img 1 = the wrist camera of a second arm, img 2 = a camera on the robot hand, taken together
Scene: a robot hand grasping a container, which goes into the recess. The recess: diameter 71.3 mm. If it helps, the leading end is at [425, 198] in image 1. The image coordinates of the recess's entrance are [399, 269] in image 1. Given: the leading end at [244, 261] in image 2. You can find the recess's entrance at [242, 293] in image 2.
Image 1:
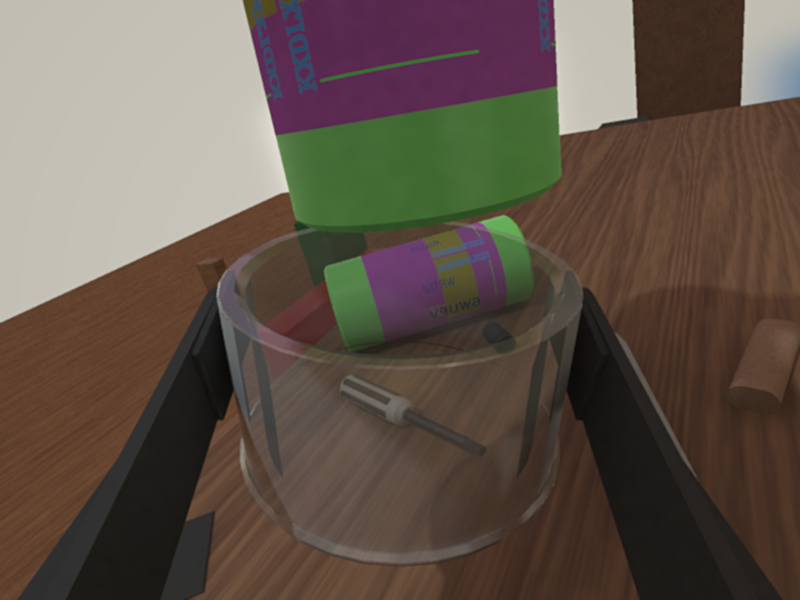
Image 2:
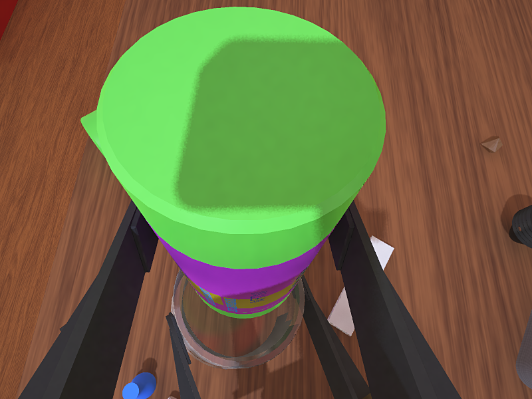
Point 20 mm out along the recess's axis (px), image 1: [399, 184]
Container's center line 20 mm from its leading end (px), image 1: [413, 115]
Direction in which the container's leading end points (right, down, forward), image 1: [0.16, 0.92, 0.36]
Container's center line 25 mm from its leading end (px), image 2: [244, 249]
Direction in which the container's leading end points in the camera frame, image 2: [-0.06, 0.44, 0.90]
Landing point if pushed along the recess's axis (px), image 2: [241, 266]
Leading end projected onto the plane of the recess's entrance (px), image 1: [424, 246]

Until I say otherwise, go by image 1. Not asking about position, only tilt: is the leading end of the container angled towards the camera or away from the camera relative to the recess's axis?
Towards

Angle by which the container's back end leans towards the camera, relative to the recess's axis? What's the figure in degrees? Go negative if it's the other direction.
-5

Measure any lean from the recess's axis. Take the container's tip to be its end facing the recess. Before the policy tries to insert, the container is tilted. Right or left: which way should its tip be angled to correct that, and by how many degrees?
Left, 9 degrees

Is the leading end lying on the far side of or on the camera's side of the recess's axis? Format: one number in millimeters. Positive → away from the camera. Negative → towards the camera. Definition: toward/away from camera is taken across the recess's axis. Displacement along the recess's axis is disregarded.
+16

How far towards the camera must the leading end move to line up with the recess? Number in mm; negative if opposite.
+16

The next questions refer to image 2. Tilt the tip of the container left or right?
Left

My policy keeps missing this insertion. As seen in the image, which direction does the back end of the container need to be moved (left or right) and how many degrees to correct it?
Right, 11 degrees
